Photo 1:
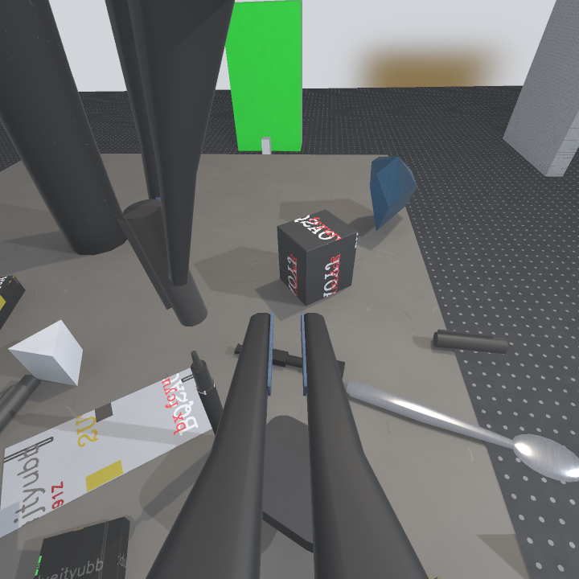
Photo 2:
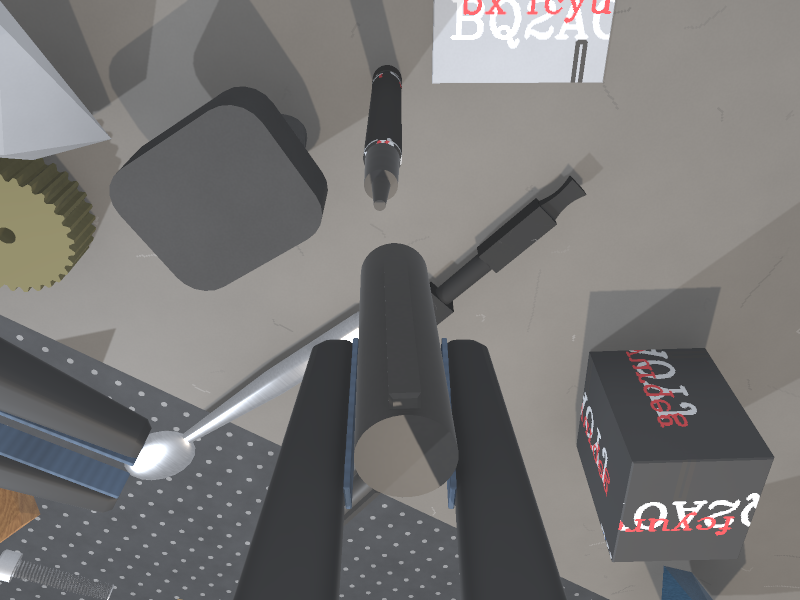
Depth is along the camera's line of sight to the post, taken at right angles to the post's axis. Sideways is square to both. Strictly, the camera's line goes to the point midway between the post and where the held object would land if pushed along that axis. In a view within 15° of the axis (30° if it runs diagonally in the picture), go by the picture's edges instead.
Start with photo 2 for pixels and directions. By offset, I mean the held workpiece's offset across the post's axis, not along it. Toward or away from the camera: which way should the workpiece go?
Toward the camera

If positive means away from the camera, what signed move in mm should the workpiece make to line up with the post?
-5.5 mm

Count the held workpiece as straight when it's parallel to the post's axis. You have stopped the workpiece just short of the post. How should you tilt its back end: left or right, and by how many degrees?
Left, 2°

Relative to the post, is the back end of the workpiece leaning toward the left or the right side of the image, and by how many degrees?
Toward the right side, 2 degrees

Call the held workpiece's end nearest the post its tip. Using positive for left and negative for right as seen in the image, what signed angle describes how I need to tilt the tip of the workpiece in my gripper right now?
-2°

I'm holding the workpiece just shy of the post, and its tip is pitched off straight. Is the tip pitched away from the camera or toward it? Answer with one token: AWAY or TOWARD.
AWAY

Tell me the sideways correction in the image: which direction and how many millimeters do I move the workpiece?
Left, 3.6 mm

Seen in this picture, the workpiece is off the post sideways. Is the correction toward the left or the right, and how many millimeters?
Toward the left, 3.6 mm

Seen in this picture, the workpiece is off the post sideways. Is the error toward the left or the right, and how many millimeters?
Toward the right, 3.6 mm
